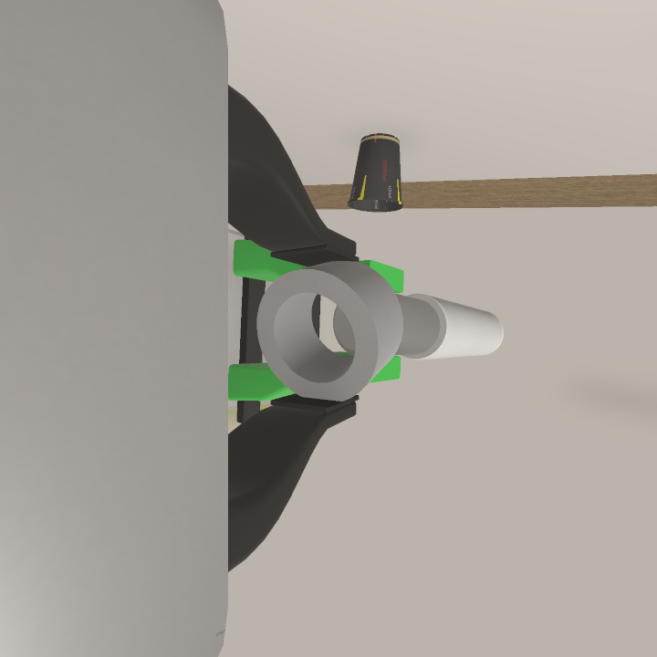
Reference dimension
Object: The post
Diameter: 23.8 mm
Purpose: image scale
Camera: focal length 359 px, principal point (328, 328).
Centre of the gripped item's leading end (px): (345, 319)
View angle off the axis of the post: 34°
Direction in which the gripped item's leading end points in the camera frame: [0.48, -0.27, 0.84]
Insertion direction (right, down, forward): [0.62, 0.04, 0.79]
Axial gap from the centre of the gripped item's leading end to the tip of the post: 10.0 mm
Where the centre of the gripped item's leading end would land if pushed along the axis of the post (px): (363, 321)

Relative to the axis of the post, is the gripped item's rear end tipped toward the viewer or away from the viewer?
Toward

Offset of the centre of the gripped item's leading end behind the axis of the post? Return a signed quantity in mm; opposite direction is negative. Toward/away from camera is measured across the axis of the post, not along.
-2.3

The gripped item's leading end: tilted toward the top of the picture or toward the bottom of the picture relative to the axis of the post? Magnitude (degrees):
17° up

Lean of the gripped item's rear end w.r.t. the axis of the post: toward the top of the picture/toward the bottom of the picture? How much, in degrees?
17° down
